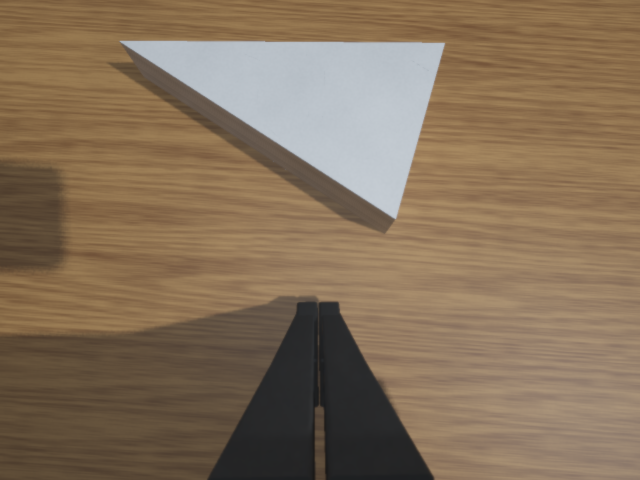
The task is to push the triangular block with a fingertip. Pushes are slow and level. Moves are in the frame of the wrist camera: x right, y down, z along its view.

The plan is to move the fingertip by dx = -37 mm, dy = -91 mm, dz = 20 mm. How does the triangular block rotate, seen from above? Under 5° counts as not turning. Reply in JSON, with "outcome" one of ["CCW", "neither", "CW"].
{"outcome": "CW"}
